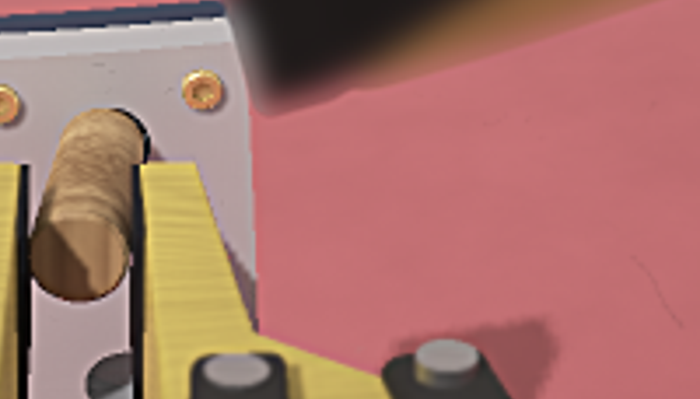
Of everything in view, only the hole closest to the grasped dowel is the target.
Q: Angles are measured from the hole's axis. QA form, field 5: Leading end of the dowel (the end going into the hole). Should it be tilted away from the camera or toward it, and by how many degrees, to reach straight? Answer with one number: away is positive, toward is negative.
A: -5°

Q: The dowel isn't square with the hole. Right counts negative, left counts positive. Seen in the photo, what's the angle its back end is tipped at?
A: 5°

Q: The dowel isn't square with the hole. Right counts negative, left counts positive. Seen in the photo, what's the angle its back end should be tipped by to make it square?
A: -5°
